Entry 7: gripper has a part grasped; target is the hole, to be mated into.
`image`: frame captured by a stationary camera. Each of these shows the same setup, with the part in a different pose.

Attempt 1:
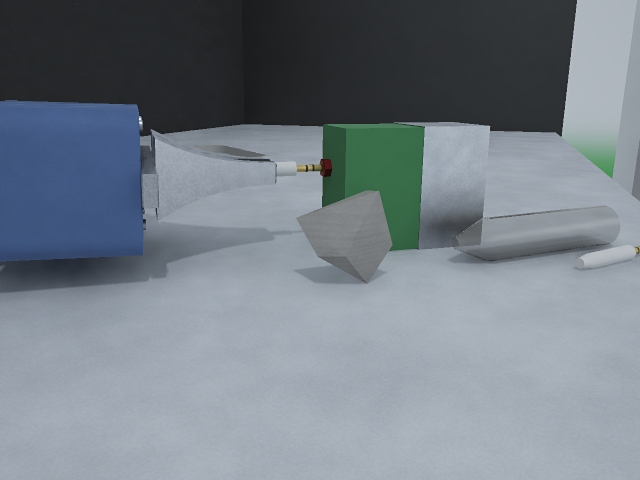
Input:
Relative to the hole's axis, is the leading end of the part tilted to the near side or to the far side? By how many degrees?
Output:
0°

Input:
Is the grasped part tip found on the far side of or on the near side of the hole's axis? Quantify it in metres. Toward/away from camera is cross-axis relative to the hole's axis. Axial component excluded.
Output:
0.0001 m to the near side
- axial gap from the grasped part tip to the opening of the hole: 0.0002 m

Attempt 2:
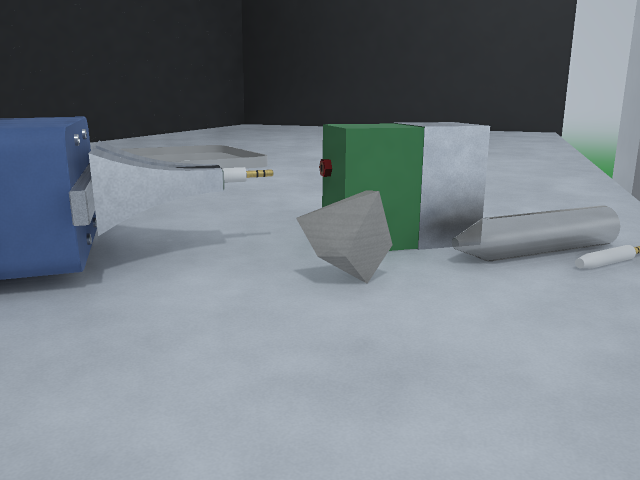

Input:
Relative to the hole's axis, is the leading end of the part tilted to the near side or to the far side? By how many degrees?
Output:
1° to the near side

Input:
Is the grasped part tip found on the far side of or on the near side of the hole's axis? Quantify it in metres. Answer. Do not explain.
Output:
0.0028 m to the far side
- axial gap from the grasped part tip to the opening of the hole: 0.0249 m

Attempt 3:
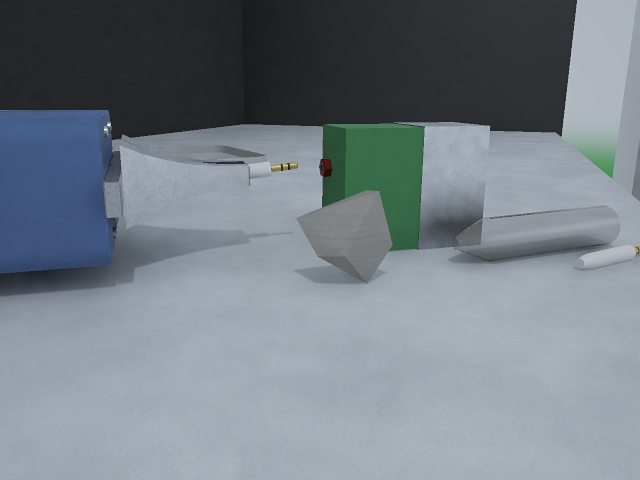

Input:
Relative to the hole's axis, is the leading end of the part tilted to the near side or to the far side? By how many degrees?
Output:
3° to the near side

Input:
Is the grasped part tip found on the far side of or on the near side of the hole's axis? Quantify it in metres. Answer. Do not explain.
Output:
0.0034 m to the near side
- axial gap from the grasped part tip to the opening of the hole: 0.0136 m

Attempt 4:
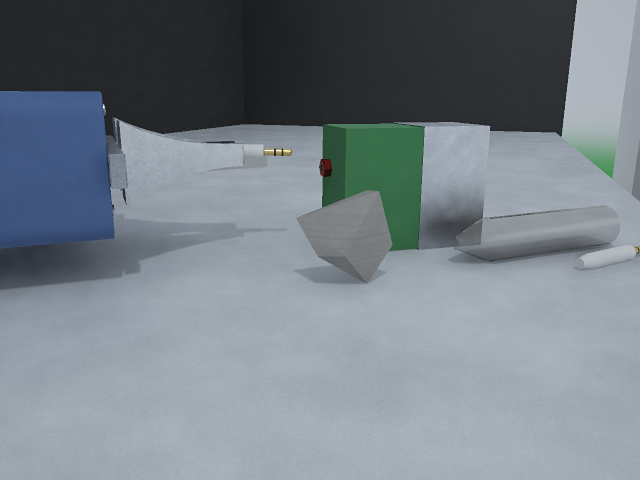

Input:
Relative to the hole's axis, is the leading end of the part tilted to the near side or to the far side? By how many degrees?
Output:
12° to the near side

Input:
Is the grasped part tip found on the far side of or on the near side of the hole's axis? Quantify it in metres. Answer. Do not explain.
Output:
0.0009 m to the near side
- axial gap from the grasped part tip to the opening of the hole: 0.0158 m
